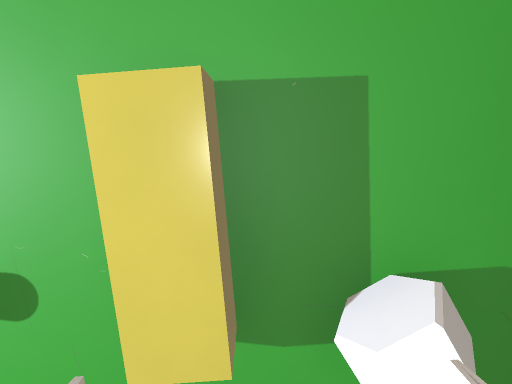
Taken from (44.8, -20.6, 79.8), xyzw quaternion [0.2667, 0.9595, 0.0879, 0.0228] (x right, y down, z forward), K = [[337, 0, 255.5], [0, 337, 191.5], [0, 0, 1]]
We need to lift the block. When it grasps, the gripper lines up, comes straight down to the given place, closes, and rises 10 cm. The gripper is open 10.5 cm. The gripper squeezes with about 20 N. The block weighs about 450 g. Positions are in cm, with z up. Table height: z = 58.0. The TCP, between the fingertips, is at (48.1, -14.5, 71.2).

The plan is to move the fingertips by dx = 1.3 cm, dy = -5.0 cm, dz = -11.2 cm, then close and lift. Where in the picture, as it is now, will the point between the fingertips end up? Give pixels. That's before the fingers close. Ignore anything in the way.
(198, 186)

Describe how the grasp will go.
It's held firmly, and lifts cleanly.

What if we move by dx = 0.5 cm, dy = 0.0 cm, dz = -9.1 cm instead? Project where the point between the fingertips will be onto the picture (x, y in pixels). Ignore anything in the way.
(252, 262)

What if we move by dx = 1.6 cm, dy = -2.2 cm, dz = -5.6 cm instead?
(205, 263)

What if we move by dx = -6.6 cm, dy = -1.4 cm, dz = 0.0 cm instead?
(455, 220)
